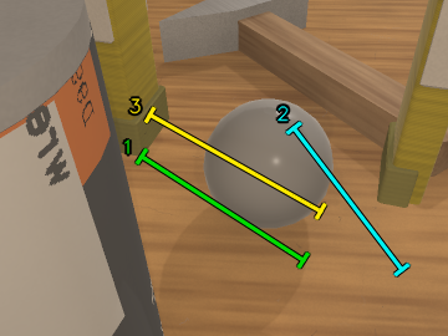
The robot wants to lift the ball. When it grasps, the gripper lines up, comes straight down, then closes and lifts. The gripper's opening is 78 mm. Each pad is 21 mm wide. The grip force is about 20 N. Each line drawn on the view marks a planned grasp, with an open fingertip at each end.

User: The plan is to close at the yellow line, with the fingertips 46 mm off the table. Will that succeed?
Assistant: No
